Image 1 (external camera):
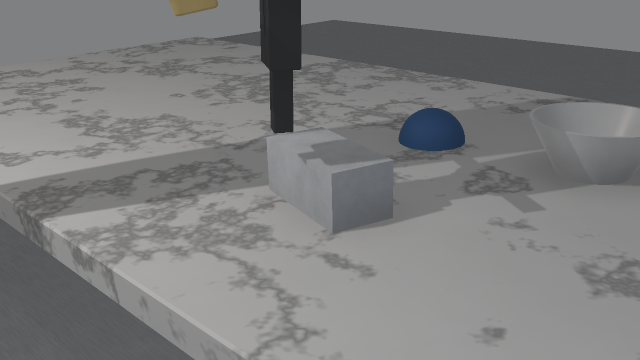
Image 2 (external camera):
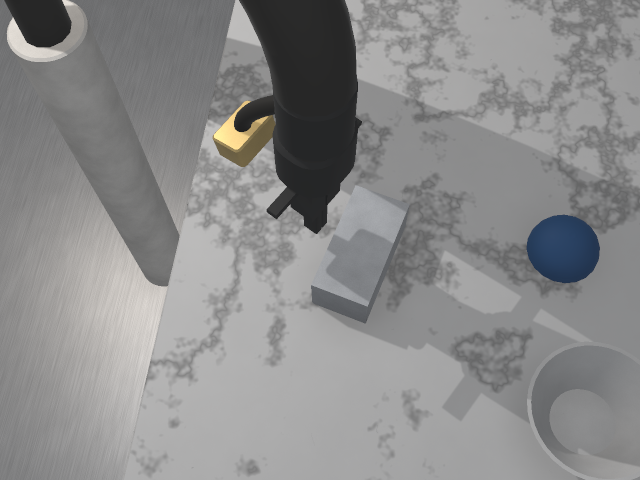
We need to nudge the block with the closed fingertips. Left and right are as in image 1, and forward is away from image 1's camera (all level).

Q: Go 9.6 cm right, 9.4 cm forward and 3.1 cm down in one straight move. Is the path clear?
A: Yes
